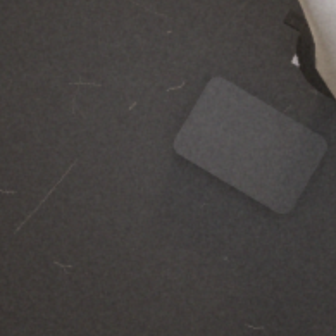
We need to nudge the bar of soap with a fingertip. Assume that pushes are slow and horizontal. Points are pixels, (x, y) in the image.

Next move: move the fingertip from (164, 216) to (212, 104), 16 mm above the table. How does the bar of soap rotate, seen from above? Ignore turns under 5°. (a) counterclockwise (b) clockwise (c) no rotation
b
